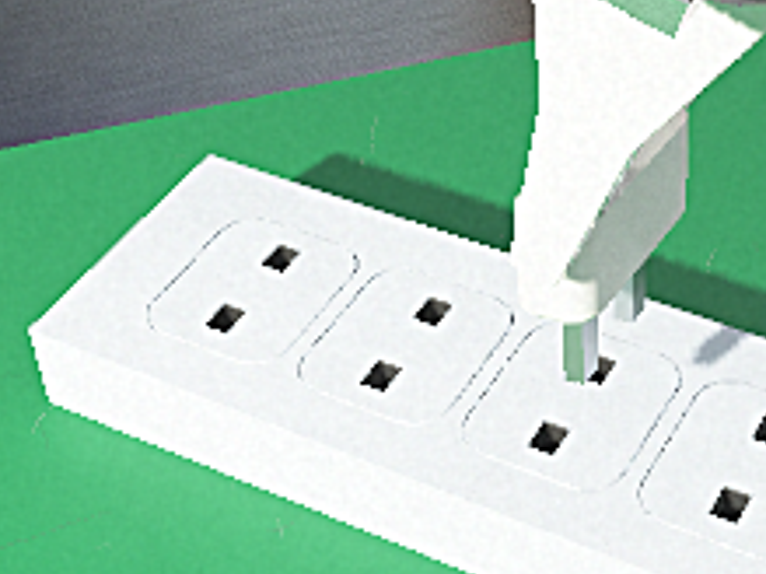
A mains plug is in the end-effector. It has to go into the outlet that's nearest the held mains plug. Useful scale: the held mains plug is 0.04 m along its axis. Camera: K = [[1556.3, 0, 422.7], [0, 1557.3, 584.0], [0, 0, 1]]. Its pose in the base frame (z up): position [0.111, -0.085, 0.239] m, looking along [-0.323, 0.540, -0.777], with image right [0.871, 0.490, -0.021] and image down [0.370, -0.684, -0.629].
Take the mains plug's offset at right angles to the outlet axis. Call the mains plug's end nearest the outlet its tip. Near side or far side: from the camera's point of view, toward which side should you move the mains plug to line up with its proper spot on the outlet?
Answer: Far side
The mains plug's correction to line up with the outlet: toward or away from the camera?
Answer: Away
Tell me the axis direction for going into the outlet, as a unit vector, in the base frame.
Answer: [0.00, 0.00, -1.00]
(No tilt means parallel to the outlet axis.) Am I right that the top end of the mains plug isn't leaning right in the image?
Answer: Yes
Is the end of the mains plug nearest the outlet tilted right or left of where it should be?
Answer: right
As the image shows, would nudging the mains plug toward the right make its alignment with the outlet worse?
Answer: Yes
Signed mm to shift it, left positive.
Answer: 5.4 mm
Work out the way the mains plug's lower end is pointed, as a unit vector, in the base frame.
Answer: [0.14, -0.10, -0.99]
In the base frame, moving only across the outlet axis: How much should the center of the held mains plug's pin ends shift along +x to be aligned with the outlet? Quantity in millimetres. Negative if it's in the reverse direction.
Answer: -5.6
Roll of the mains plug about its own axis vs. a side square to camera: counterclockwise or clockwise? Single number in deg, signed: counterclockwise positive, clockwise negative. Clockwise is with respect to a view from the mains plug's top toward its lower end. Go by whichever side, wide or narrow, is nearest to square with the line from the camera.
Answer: -24.7
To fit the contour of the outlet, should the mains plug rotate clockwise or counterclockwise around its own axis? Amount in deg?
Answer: 0.0°
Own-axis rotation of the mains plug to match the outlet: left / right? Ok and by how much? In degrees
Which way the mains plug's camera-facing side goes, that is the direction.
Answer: 0.0°
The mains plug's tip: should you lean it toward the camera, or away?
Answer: away
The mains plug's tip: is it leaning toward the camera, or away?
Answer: toward
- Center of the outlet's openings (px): [573, 402]
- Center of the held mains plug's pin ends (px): [606, 344]
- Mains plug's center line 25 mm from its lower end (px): [604, 226]
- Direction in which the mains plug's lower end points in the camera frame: [0.09, 0.74, 0.67]
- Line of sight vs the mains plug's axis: 56.5°
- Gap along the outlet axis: 17.2 mm
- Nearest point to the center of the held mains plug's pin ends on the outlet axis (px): [578, 337]
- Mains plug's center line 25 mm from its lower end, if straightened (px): [616, 238]
